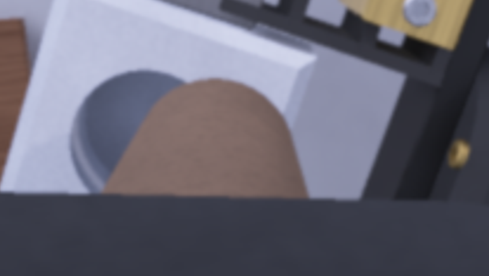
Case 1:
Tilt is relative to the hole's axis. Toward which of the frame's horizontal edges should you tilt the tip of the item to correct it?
Toward the top edge

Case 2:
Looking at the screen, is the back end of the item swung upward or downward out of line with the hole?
upward

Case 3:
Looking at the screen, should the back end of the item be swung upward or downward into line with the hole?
downward

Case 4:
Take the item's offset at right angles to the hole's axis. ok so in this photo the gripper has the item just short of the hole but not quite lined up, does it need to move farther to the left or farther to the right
farther to the left

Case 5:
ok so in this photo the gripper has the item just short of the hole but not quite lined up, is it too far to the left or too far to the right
too far to the right
